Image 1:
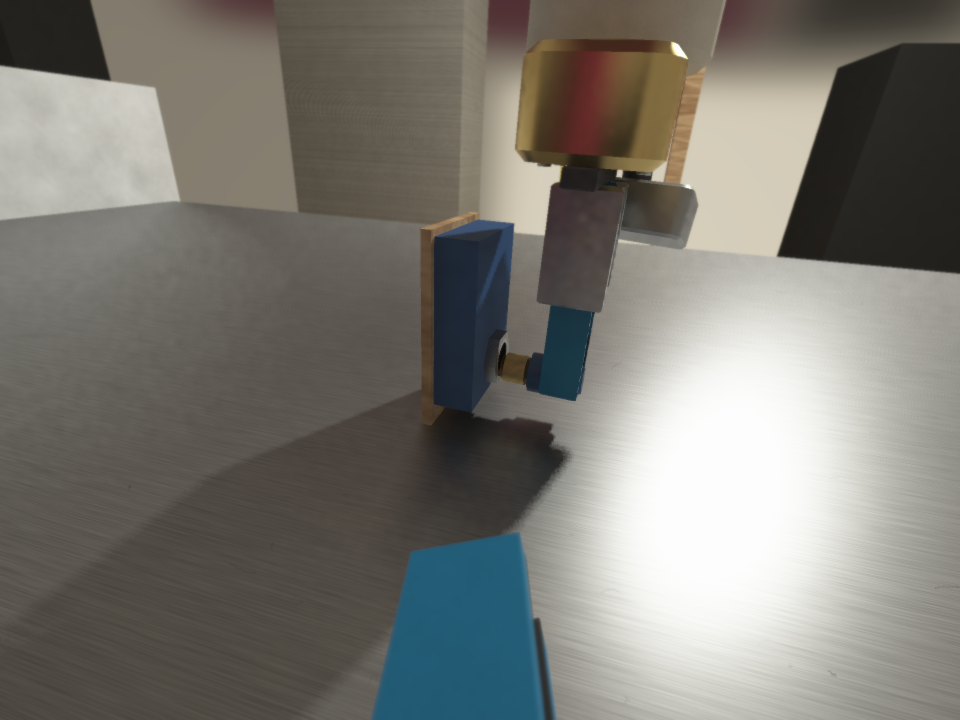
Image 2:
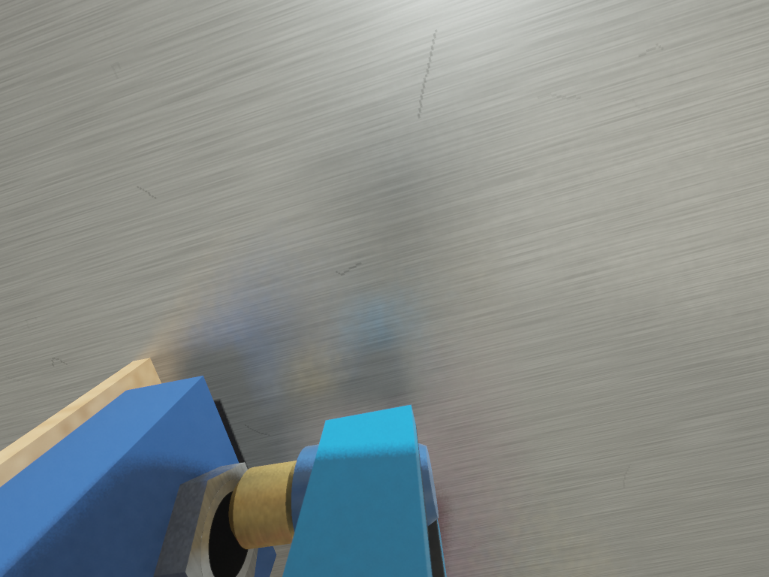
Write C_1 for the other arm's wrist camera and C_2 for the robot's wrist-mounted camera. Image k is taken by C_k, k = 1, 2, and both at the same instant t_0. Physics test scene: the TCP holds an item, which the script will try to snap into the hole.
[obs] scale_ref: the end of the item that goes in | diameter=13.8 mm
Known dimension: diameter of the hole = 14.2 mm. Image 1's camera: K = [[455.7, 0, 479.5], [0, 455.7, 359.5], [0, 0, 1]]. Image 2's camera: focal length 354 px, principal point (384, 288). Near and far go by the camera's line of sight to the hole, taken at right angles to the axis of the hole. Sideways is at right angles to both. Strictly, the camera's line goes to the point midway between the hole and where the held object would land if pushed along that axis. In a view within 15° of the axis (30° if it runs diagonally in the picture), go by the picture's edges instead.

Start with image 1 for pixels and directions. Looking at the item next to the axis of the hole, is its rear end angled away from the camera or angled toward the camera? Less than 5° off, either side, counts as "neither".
neither

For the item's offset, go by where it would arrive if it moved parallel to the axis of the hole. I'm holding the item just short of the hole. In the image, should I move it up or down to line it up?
up

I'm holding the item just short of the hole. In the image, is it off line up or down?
down
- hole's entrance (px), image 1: (502, 357)
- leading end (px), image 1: (502, 365)
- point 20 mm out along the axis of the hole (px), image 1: (544, 364)
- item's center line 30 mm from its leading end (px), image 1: (565, 377)
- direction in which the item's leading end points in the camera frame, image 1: [-0.94, -0.18, 0.28]
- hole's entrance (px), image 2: (231, 534)
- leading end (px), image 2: (242, 507)
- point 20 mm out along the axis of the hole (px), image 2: (335, 519)
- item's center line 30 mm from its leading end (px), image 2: (391, 486)
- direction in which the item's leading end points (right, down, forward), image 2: [-0.98, 0.19, 0.09]
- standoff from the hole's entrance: 0.2 mm
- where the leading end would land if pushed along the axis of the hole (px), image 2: (241, 507)
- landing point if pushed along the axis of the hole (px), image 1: (502, 365)

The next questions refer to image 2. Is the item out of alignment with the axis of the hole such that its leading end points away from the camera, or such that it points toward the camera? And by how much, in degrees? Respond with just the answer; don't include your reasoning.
0°
